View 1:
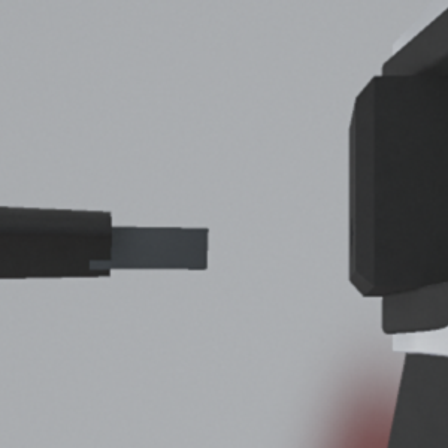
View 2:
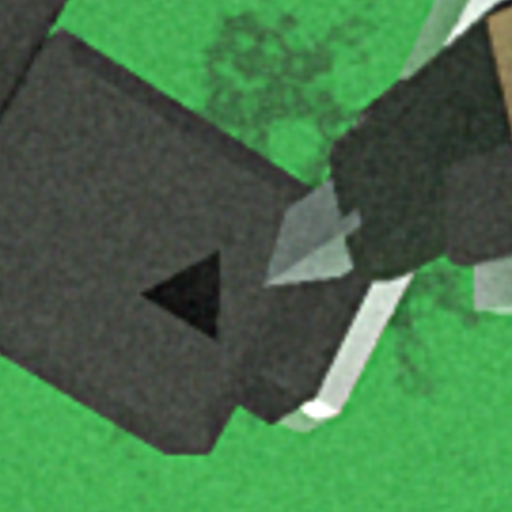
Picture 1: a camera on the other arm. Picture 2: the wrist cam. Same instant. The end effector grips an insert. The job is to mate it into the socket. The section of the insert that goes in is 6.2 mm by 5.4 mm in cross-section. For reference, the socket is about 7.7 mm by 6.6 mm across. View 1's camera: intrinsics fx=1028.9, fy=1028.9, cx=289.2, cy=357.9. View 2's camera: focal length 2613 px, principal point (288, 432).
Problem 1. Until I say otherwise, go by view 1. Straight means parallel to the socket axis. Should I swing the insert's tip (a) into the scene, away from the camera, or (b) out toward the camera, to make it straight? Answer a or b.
b
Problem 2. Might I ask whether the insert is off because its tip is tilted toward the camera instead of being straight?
No
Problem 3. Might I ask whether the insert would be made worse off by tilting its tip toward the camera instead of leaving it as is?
No
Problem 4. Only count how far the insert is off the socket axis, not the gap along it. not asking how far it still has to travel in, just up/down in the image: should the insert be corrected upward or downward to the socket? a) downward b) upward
b
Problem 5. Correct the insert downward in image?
No
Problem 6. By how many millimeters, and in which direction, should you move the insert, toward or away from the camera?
2.9 mm away from the camera
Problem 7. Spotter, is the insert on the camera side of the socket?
Yes
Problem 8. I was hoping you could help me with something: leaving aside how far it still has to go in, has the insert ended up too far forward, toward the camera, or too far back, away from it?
forward
